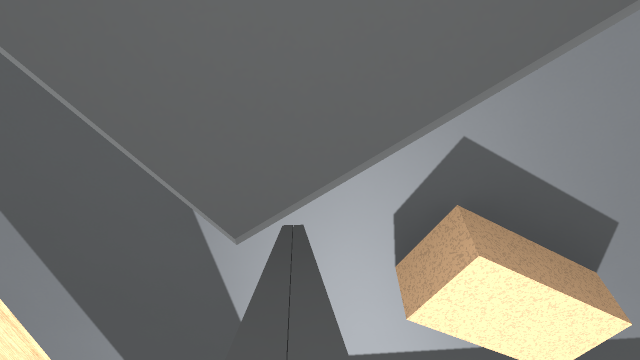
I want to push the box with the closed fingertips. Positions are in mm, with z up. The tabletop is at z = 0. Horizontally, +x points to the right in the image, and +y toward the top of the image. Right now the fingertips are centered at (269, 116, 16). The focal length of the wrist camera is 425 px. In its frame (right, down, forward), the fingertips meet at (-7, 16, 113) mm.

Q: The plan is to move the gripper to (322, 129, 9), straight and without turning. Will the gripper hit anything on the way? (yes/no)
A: no

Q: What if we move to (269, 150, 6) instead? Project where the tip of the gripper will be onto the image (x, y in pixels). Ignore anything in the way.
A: (290, 104)
